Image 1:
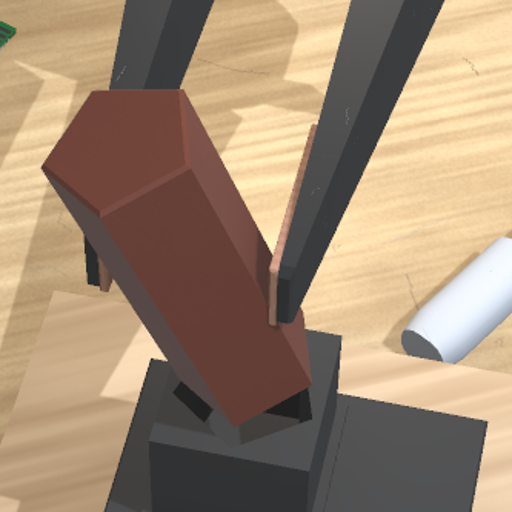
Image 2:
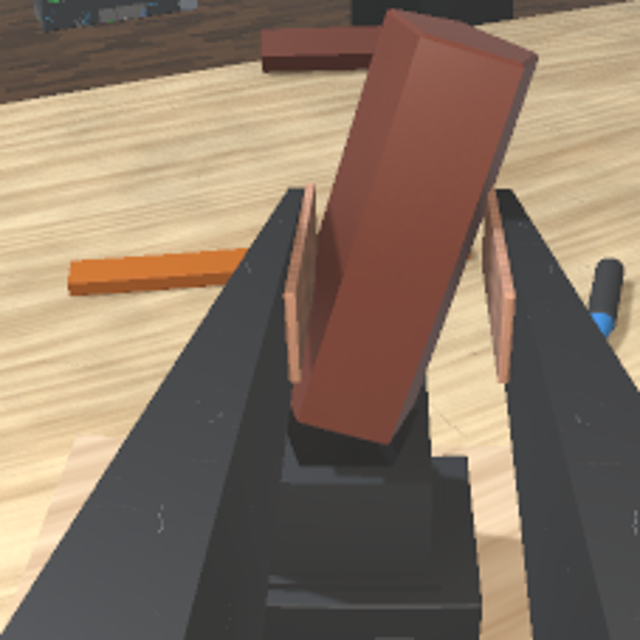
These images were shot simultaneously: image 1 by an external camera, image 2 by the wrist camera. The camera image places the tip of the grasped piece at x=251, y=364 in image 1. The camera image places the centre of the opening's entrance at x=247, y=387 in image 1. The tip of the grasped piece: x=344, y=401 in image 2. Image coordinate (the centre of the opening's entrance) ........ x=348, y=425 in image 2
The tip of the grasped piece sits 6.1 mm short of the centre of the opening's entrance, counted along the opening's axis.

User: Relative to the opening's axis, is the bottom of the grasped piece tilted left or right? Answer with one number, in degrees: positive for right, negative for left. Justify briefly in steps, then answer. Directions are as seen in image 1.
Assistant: Bottom at x=251, y=364
50 mm back along its center line: x=156, y=205
If it were straight, that would be at x=255, y=181
The difference has a component of 98.2 px left
At about 6.31 px/mm, that's 98.2 / 6.31 = 15.6 mm
Its upper end leans asin(15.6 / 50) = 18° that way, so its bottom points right
So: +18
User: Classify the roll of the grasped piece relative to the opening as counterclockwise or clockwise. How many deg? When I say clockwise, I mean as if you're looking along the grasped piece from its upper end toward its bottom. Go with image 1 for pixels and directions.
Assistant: Clockwise, 1°
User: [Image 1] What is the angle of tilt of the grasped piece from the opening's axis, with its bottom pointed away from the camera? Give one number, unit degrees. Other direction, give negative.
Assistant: +4
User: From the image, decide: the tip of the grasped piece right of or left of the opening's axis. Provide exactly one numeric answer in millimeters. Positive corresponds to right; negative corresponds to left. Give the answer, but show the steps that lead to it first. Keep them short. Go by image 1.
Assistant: Bottom at x=251, y=364, opening at x=247, y=387
Gap along the axis ≈ 6.1 mm
Pushed straight in, it lands at x=250, y=383
Its miss has a component of 3.5 px right
Scale that way ≈ 5.57 px/mm
Offset = 3.5 / 5.57 = 0.6 mm
So: +0.6
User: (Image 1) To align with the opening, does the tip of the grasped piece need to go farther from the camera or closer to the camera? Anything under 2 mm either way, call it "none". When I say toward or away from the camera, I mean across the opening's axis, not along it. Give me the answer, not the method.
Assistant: none
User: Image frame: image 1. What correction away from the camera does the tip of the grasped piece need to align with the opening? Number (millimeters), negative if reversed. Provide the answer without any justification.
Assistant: -0.7
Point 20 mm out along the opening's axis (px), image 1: x=248, y=320
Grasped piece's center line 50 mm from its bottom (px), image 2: x=433, y=137
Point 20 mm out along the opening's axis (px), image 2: x=345, y=334
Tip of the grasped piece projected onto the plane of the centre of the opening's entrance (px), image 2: x=345, y=428
